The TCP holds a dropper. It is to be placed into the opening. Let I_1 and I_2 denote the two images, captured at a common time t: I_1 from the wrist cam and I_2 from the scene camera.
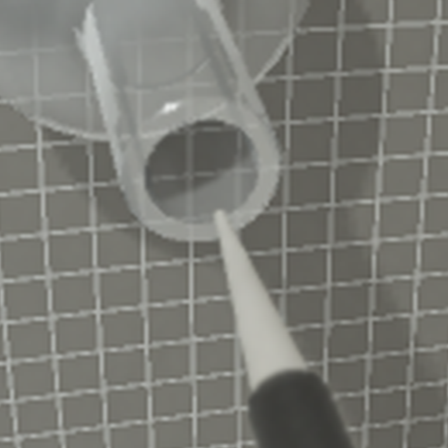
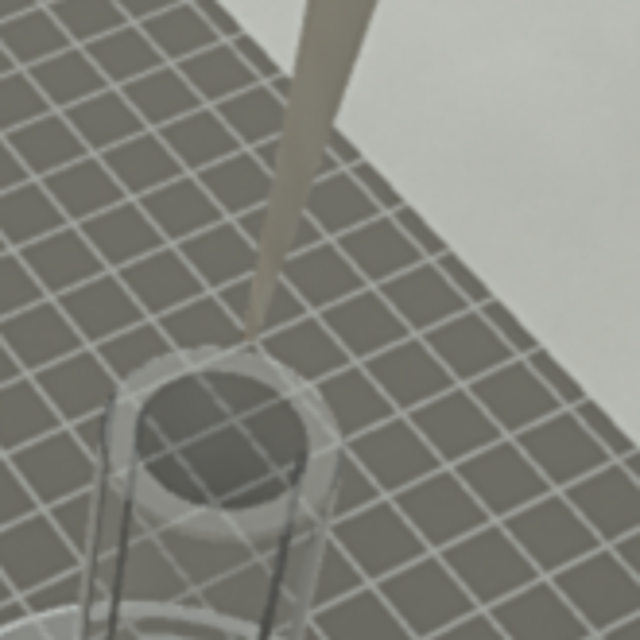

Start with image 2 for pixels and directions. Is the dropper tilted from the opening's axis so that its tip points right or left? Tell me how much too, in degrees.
4° left
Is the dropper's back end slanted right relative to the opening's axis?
yes
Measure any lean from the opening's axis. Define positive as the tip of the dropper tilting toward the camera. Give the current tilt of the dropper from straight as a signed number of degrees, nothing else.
7
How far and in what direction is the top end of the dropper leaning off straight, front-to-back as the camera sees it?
7° away from the camera
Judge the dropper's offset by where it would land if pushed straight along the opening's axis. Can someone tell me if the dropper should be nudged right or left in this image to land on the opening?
It should be nudged left.
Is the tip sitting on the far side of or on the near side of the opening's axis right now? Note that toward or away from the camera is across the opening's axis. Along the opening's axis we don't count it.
far side
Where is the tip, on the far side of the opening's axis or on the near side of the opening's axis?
far side
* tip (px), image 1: x=220, y=214
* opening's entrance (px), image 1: x=202, y=172
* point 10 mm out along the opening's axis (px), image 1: x=217, y=215
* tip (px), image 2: x=249, y=336
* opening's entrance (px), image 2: x=221, y=439
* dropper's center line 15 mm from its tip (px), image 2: x=290, y=186
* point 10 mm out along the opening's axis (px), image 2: x=235, y=357
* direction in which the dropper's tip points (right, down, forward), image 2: [-0.08, 0.73, 0.68]
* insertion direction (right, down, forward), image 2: [0.01, 0.66, 0.75]
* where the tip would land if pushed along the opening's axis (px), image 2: x=232, y=432
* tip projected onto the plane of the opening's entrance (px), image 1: x=201, y=163
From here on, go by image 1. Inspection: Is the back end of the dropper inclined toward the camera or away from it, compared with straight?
The back end is inclined 8° toward the camera.
